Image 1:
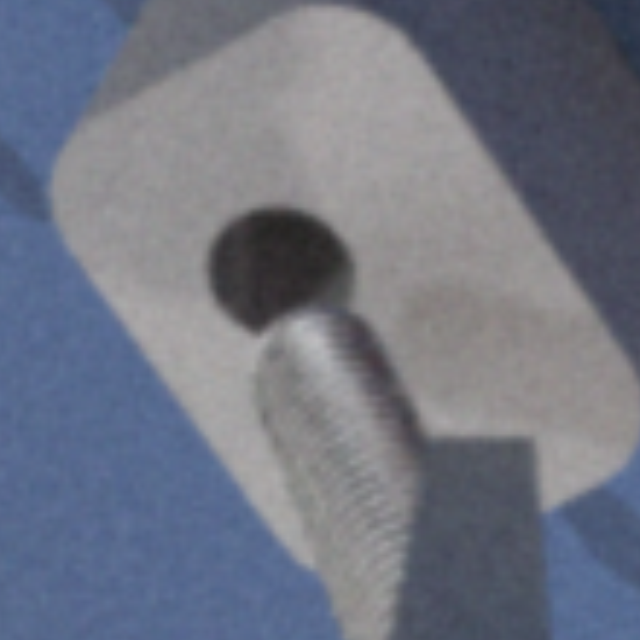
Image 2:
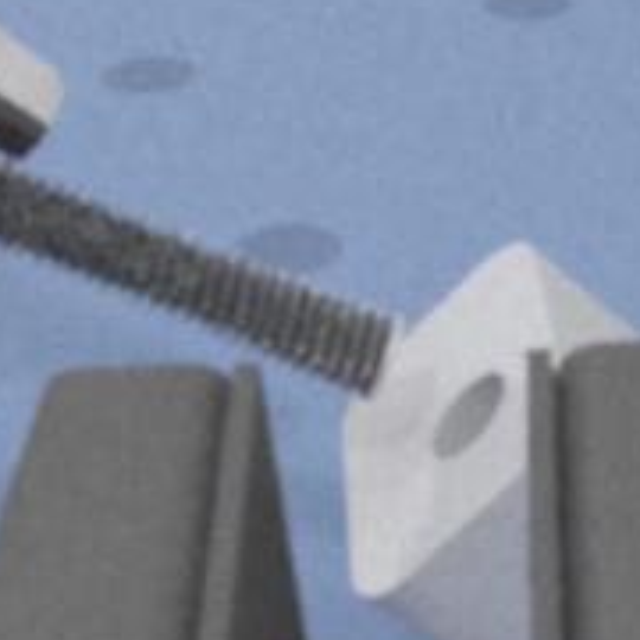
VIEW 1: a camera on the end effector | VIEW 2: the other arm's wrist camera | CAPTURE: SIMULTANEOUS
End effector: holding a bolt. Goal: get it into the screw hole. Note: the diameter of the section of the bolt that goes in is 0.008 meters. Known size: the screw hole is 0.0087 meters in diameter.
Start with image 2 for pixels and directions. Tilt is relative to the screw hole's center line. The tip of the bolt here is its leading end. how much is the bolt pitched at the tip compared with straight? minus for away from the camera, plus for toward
+15°
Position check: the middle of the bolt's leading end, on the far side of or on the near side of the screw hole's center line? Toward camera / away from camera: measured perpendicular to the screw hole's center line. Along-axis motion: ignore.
far side
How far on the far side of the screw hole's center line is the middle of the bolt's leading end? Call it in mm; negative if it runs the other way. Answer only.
3.6
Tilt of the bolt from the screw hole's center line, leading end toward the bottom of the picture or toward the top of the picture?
up
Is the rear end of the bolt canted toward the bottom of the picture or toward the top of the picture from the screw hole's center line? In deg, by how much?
15 degrees down
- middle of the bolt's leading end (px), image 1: (316, 367)
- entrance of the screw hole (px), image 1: (281, 274)
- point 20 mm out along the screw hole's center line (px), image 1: (208, 460)
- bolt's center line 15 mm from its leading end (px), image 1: (372, 494)
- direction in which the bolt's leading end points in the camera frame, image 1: [-0.26, -0.24, 0.94]
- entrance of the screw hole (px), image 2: (468, 415)
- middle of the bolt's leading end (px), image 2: (386, 361)
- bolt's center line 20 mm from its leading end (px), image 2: (160, 268)
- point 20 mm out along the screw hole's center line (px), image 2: (286, 274)
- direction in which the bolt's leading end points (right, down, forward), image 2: [0.92, 0.38, 0.13]
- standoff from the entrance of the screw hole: 7.2 mm
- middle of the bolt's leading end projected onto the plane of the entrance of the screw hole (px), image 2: (449, 409)
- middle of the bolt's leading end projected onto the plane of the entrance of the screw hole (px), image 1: (338, 304)
